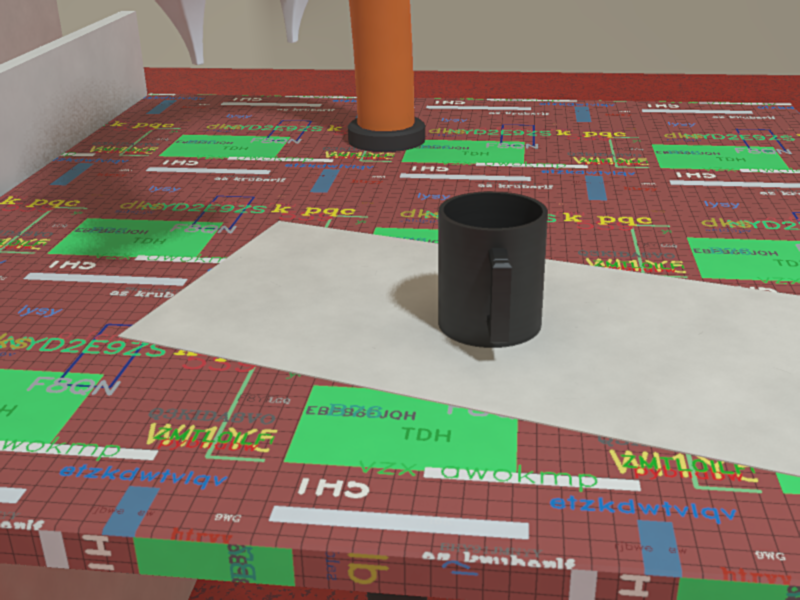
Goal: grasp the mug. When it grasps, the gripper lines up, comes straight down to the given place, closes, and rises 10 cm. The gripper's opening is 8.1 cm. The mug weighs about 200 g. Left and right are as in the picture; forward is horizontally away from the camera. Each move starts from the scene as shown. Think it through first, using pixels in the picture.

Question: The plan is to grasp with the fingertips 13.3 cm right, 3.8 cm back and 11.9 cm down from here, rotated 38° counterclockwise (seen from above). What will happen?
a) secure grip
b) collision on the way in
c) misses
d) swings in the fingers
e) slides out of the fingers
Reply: Open fingertips: (447, 257) and (444, 213)
Their height above the table: 7.1 cm
Way in: clear.
The fingers overlap it by 1.7 cm from their tips.
They meet a corner or a slope.
That's too steep for friction to hold.
Answer: e

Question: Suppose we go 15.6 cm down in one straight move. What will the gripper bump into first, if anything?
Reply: Path of the gripper's tip: (247, 52) to (265, 263)
Height above the table: 18.9 cm to 3.4 cm
Nothing is in the way.
Answer: Nothing

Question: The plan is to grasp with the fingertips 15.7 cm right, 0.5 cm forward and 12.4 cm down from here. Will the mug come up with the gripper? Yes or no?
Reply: Open fingertips: (443, 234) and (506, 202)
Their height above the table: 6.6 cm
Way in: a finger hits the mug at (442, 208).
Answer: No
